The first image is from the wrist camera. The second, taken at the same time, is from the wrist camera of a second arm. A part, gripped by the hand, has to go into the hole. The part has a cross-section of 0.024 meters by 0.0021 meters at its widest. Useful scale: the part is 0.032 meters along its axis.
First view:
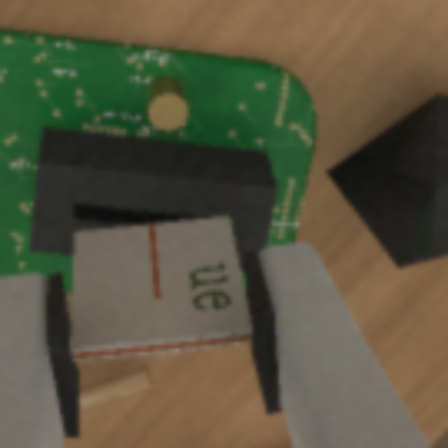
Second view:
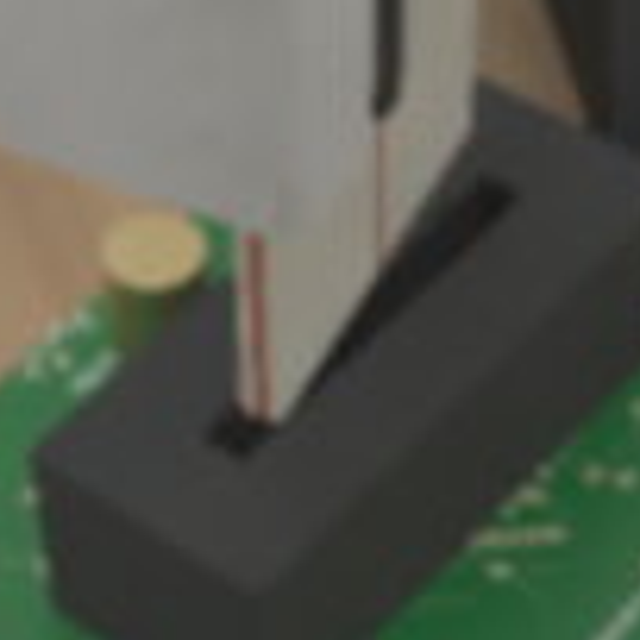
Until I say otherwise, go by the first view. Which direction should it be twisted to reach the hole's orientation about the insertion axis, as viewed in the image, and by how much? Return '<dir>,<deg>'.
clockwise,13

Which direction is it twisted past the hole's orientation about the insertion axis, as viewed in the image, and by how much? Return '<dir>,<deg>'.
counterclockwise,13

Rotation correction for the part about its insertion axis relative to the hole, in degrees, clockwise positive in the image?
+13
